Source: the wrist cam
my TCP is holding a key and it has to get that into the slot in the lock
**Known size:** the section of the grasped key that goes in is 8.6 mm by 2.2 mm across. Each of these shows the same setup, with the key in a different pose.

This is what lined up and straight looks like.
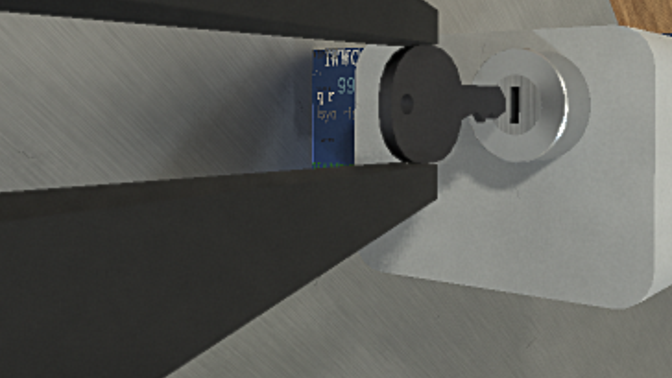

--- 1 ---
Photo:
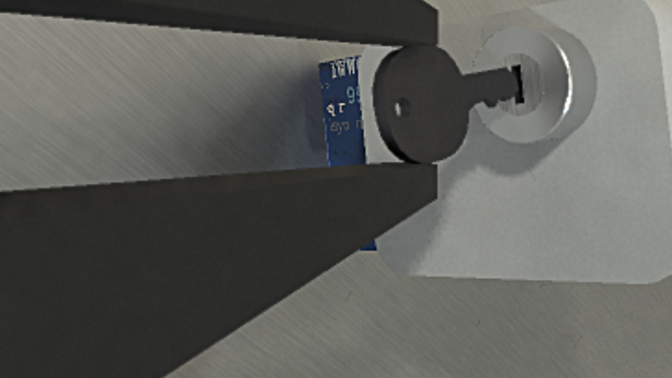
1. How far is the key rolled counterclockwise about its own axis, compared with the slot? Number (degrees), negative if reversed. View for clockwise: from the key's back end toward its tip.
1

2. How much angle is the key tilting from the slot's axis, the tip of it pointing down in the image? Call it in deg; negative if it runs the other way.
-6

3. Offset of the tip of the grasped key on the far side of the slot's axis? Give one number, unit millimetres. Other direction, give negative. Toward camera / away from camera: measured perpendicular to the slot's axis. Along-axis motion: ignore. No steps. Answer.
0

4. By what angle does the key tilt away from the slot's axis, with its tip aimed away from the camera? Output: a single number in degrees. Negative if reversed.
-5

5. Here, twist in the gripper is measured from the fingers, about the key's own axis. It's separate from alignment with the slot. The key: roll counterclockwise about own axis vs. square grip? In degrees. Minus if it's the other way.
7

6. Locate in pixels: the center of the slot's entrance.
(517, 84)

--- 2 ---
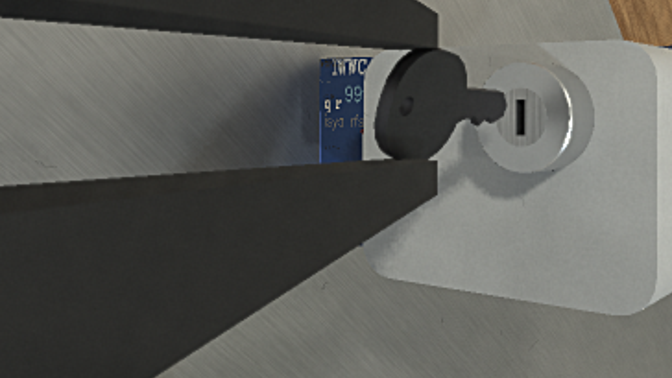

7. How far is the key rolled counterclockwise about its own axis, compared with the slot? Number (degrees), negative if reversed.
-19

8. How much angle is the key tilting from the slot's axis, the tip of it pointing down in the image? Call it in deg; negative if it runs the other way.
2

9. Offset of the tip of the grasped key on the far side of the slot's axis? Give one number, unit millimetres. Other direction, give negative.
-1

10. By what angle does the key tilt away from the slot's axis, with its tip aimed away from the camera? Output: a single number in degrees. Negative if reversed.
0

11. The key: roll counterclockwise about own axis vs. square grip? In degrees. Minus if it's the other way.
-19

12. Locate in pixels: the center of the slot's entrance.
(520, 117)

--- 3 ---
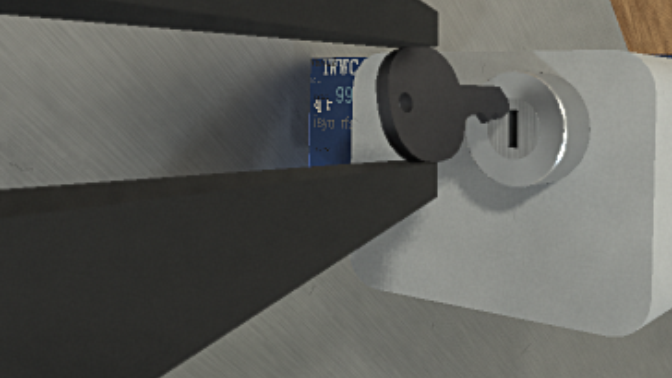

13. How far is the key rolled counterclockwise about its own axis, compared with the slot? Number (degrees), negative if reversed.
12

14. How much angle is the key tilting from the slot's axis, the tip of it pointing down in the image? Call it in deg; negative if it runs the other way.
0

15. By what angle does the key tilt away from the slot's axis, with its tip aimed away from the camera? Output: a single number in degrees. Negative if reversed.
-2

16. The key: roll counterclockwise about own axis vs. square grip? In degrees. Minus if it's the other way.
11

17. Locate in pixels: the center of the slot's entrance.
(513, 128)

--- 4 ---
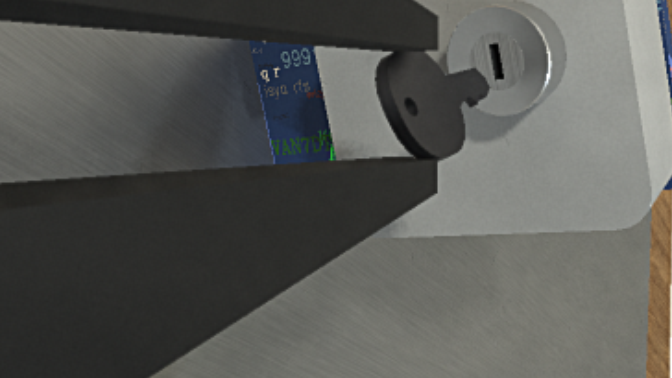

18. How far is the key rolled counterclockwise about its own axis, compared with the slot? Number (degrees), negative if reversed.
17

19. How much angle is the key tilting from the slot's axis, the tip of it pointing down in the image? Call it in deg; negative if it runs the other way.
2

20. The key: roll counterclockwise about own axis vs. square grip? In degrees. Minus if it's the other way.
23

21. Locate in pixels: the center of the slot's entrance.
(496, 61)

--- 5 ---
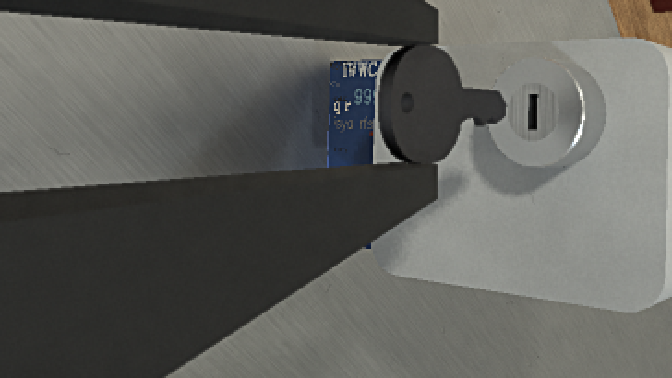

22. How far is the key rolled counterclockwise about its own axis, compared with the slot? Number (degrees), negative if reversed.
0

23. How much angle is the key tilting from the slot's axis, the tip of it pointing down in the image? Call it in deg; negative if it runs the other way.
0

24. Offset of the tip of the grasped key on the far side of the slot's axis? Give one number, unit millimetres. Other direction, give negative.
0

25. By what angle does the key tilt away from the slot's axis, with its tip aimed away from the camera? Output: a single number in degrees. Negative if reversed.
0

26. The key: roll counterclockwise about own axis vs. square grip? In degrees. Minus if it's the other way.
0

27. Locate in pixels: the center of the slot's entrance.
(532, 111)

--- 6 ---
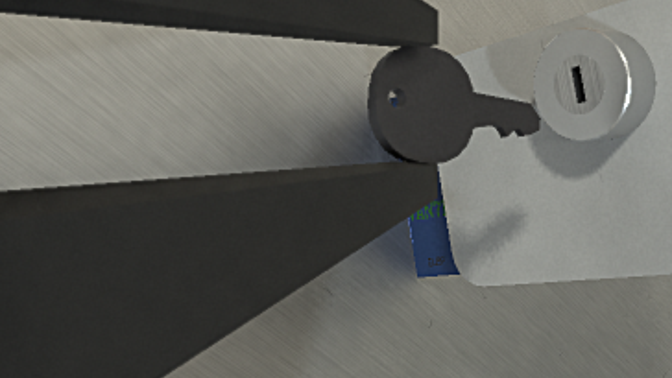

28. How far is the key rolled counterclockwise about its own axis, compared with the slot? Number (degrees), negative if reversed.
-3

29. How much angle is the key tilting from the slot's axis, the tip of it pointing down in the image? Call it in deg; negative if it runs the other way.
10

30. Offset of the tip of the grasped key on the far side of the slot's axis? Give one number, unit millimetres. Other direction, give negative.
-1

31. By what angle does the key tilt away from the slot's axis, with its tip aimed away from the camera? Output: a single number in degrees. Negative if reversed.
-13

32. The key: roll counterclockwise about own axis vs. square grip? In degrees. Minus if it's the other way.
9

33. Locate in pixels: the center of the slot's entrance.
(578, 84)

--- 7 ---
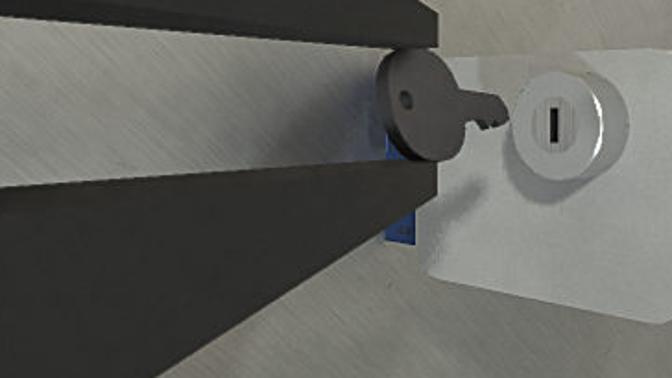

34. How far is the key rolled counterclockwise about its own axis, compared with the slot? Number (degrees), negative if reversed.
16

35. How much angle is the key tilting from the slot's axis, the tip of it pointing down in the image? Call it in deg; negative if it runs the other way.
4

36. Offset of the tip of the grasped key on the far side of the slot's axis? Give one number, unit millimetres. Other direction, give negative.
0

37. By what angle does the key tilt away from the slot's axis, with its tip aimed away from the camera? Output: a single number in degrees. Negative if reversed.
7

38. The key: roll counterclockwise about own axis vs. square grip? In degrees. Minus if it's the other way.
16

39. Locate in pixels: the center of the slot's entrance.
(554, 125)
